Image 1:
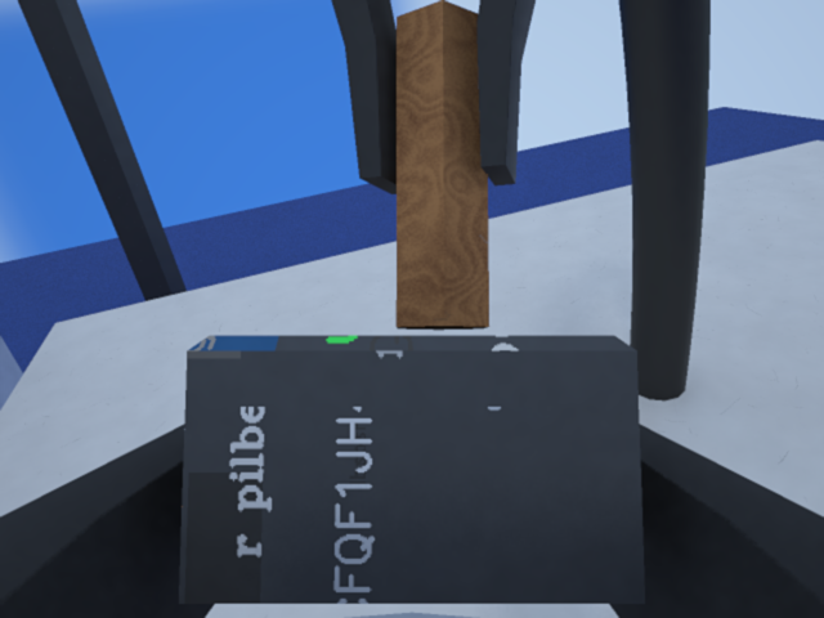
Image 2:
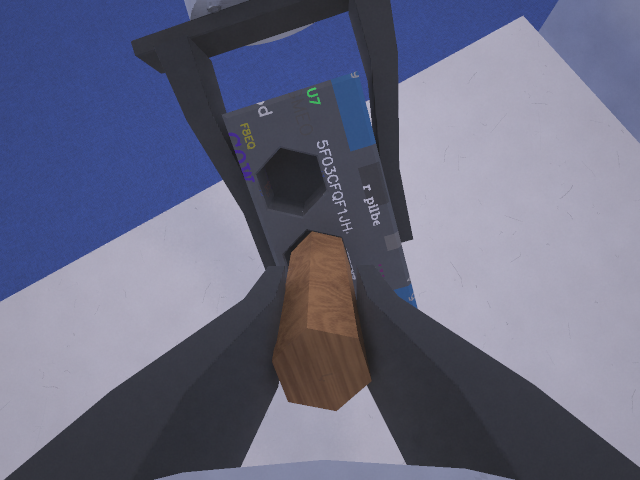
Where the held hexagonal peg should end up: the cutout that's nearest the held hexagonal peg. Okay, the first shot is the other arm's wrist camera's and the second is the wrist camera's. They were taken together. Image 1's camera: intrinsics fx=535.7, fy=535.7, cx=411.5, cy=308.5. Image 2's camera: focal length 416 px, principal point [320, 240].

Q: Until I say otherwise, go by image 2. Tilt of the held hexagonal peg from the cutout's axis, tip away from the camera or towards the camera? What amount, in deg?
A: 0°
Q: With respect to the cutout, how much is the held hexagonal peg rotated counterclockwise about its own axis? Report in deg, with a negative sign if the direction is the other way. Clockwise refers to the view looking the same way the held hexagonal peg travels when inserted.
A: 0
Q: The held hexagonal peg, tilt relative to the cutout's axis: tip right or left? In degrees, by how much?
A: 0°
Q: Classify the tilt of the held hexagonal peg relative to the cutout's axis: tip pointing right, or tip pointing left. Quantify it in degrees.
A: 0°
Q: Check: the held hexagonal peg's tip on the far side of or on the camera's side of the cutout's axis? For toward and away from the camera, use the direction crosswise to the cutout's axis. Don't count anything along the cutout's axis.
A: camera's side
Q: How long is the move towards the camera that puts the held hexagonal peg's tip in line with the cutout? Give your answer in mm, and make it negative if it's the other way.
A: -2.3
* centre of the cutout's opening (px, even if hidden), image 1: [449, 343]
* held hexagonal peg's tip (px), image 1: [441, 327]
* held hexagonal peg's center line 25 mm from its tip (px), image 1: [440, 206]
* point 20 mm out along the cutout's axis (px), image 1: [449, 246]
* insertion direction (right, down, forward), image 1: [0.00, 1.00, -0.08]
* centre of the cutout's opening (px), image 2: [317, 261]
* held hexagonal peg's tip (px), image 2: [320, 258]
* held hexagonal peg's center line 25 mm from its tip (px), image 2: [321, 290]
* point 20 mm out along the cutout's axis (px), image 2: [317, 285]
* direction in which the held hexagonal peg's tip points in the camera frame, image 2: [0.00, -0.32, 0.95]
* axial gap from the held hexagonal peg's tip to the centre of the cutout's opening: 3.1 mm
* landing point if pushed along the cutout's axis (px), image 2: [320, 255]
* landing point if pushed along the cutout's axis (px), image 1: [441, 343]
